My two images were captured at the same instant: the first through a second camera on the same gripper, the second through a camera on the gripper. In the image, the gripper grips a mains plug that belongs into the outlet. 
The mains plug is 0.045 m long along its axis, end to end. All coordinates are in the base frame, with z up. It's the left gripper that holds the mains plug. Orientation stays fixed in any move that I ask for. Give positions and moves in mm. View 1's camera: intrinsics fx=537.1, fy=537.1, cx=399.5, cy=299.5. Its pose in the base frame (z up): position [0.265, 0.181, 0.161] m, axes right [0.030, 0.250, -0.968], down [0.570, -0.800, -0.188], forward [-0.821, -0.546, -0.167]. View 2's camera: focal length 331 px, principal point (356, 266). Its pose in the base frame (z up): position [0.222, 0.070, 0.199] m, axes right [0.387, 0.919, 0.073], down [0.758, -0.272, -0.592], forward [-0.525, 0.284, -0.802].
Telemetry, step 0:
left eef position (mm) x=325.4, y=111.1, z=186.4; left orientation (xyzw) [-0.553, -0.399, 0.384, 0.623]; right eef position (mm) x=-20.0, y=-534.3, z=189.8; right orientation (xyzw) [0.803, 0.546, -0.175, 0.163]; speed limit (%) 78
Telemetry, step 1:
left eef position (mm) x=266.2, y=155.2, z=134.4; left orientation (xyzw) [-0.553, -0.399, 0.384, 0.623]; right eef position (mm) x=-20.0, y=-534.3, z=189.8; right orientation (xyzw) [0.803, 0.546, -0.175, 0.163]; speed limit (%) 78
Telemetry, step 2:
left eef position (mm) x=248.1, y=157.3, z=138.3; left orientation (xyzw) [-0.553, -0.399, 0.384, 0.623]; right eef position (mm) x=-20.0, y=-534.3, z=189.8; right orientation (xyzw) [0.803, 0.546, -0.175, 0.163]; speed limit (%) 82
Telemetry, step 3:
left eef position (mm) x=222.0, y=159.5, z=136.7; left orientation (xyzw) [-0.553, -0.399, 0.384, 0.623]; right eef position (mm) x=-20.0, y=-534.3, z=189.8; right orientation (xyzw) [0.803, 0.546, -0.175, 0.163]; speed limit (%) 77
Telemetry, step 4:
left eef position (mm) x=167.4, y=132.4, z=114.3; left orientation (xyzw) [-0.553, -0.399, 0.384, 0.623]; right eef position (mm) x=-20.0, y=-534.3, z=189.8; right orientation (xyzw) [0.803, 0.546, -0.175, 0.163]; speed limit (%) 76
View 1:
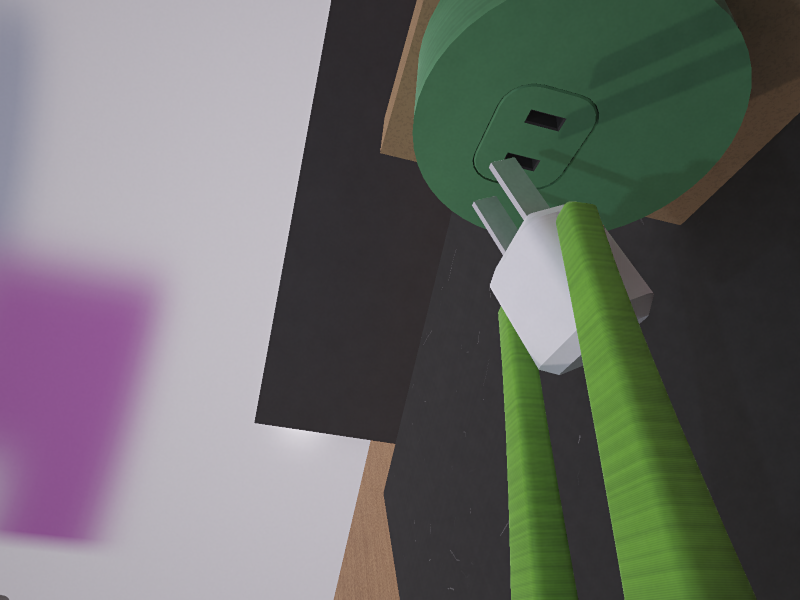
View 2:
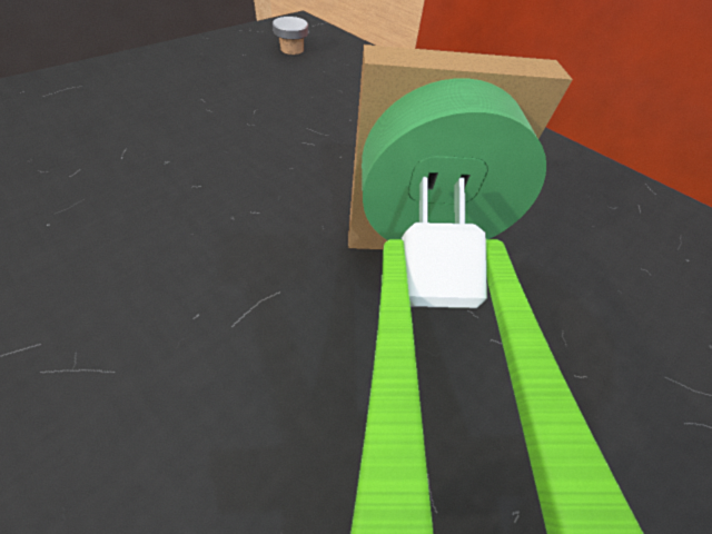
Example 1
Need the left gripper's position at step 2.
x=248.1, y=157.3, z=138.3
